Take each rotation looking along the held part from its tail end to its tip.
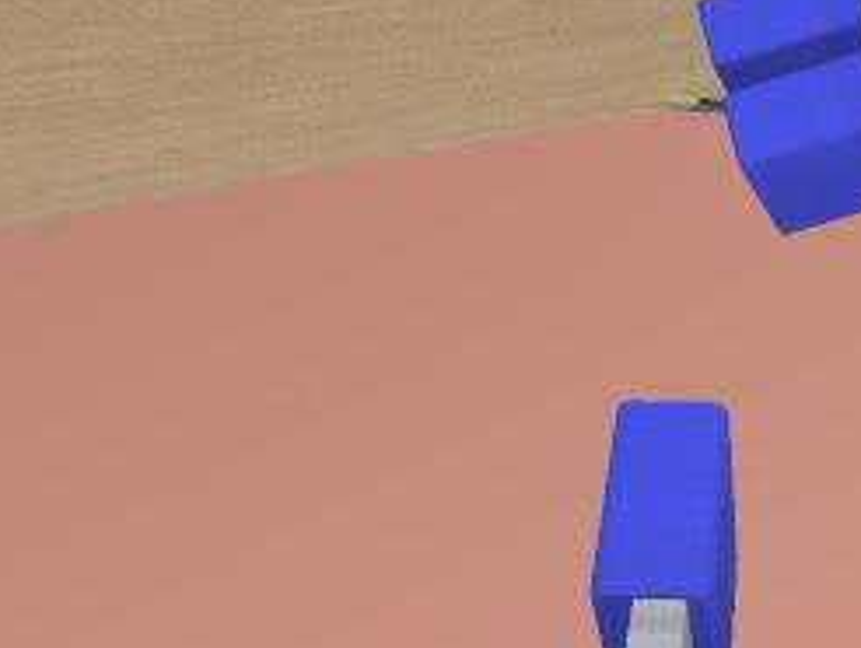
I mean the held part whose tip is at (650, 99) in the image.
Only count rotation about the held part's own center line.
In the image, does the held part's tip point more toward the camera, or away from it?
toward
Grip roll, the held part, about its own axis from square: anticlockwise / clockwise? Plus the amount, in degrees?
anticlockwise, 25.5°
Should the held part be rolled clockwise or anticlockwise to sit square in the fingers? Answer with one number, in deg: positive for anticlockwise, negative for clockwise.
-25.5
